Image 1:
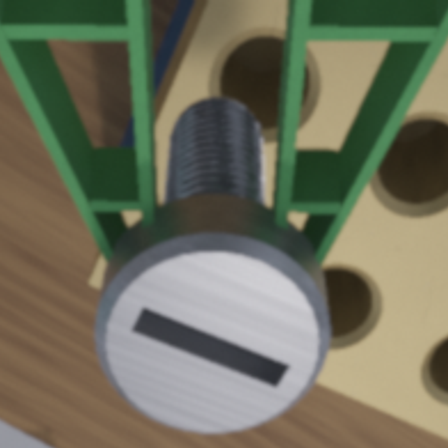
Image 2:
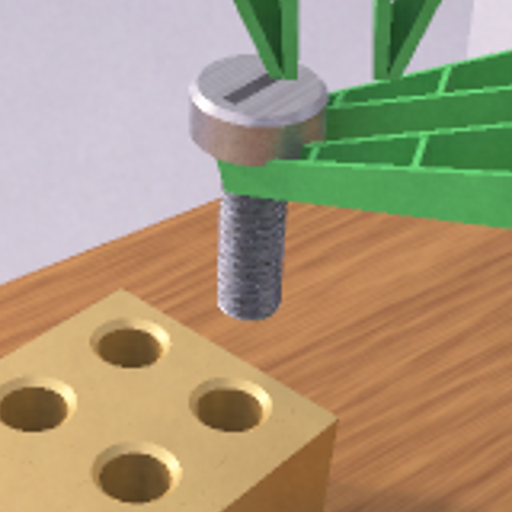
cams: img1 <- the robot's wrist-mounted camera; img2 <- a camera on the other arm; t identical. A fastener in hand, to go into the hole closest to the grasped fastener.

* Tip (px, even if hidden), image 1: (215, 141)
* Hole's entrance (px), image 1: (264, 87)
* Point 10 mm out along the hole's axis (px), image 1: (263, 107)
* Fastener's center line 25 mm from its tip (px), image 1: (214, 213)
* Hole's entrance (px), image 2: (230, 404)
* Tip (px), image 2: (248, 303)
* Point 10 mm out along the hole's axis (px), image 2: (233, 373)
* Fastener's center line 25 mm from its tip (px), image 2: (252, 219)
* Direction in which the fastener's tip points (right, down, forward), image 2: [-0.06, 0.76, 0.65]
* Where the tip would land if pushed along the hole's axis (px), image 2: (239, 385)
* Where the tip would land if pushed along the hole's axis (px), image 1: (221, 85)
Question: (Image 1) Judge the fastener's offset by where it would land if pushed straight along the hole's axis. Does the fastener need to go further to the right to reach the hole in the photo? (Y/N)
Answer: Y
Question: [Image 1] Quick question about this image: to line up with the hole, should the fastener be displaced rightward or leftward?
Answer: It should be displaced rightward.
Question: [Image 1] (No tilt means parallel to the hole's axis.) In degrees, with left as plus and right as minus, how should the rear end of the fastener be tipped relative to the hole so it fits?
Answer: +2°
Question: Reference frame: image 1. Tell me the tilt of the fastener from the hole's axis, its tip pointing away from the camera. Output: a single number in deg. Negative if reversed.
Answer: -2
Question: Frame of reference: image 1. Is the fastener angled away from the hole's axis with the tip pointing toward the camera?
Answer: Yes
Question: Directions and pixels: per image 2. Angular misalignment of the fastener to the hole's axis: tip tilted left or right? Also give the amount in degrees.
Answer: 3° right
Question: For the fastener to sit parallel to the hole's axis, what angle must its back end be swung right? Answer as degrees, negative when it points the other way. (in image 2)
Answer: 3
